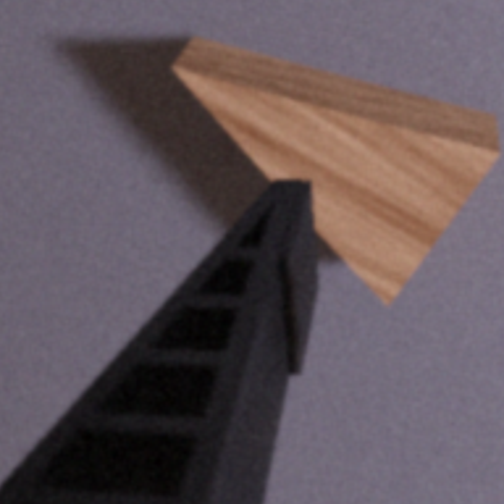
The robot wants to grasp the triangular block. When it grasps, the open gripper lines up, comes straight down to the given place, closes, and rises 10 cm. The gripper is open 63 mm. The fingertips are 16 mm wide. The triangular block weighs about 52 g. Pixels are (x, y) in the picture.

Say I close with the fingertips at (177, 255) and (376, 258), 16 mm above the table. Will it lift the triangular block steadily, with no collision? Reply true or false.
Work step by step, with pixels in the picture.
Way in: a finger hits the triangular block at (377, 258).
Answer: false
